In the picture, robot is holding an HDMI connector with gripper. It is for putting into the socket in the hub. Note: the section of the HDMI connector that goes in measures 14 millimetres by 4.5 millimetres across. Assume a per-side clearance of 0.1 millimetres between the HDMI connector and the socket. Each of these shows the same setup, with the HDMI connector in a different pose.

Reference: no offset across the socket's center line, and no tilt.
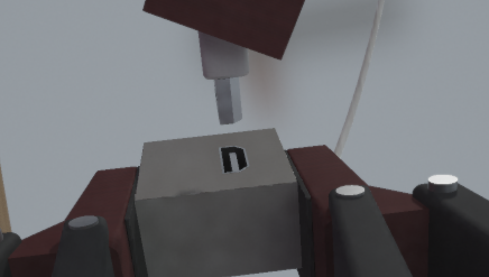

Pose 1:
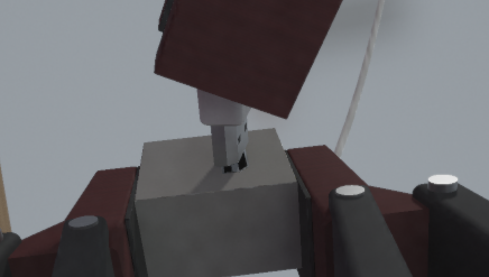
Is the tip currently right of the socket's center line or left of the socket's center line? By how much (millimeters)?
0 mm
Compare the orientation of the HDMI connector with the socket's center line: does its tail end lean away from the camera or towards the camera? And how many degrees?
Towards, 4°
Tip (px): x=233, y=152

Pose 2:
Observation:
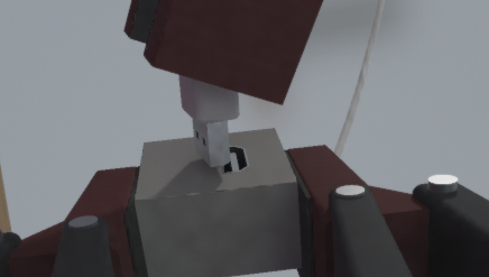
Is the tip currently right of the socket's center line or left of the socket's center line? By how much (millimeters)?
Left, 4 mm
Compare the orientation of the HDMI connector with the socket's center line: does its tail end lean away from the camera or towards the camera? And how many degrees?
Away, 5°
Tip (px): x=213, y=157

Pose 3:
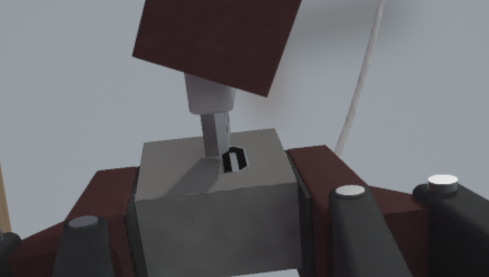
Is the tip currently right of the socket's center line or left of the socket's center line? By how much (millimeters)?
Left, 3 mm
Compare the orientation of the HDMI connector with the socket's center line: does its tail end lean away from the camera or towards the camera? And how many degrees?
0°
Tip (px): x=219, y=144

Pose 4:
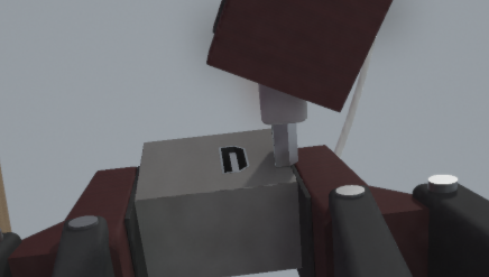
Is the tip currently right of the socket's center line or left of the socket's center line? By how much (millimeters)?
Right, 11 mm
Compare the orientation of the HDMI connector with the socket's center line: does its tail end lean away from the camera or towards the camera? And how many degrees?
0°
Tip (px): x=285, y=154
